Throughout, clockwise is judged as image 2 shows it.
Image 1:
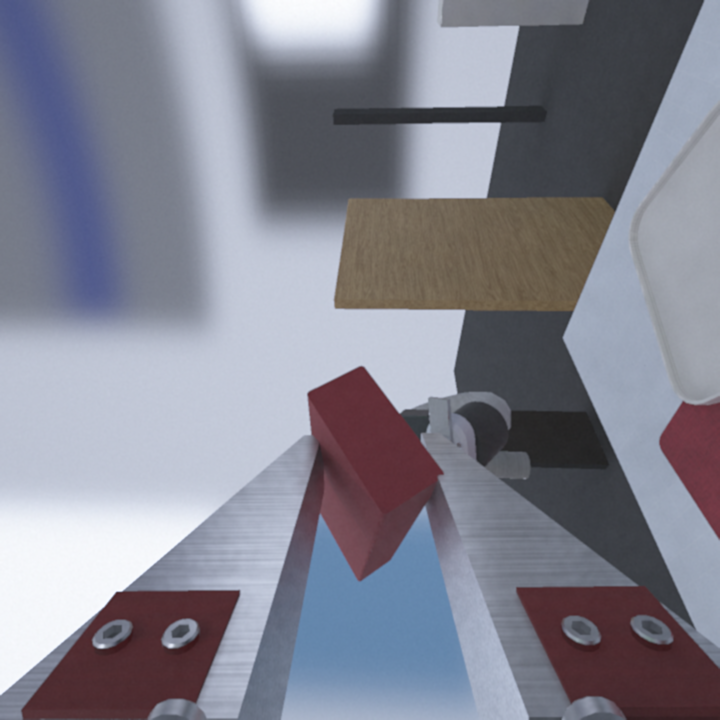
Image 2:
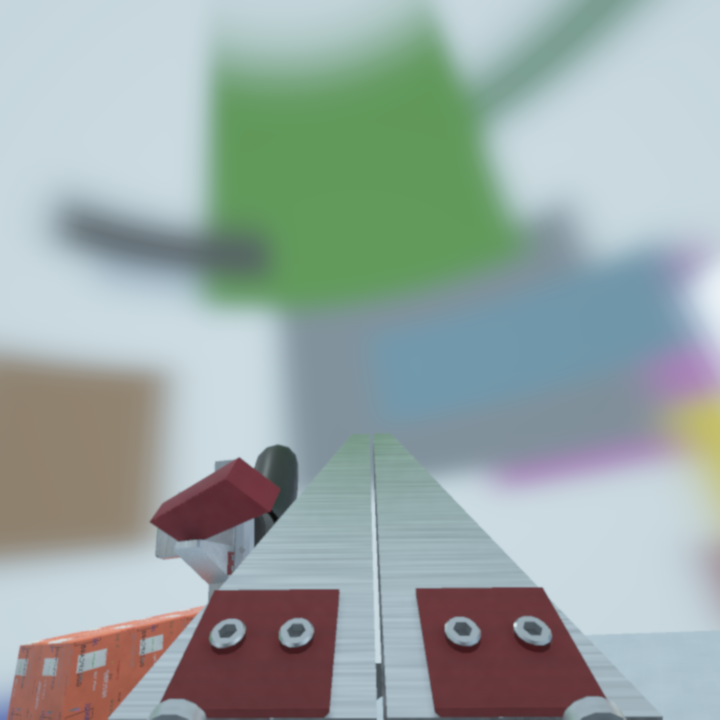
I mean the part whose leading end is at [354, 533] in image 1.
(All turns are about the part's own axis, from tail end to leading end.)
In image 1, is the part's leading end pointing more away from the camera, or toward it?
Away
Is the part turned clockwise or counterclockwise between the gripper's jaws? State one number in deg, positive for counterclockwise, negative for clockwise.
-32
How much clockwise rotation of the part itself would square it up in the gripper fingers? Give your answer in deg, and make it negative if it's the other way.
-32
